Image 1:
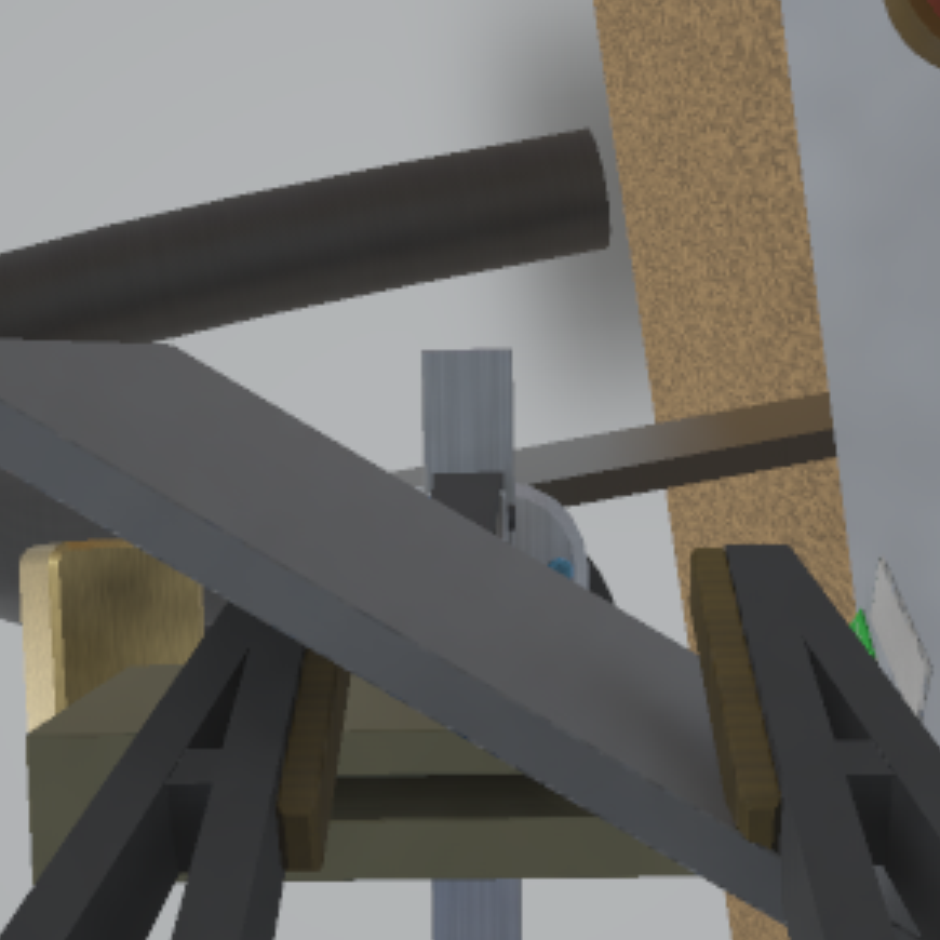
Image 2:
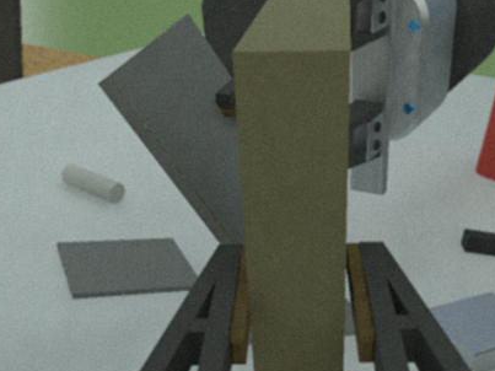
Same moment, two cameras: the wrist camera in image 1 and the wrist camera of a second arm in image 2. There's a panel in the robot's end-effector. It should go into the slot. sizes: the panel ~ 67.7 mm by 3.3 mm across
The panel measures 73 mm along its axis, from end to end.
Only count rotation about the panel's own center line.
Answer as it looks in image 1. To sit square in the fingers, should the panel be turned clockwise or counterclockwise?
counterclockwise
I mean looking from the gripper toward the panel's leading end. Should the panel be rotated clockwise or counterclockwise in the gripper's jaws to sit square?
counterclockwise
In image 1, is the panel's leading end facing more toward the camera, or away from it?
away
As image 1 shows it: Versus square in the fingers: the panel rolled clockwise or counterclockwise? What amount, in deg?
clockwise, 32°
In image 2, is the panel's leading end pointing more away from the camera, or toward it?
toward
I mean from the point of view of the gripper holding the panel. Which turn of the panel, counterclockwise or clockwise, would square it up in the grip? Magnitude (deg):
counterclockwise, 32°
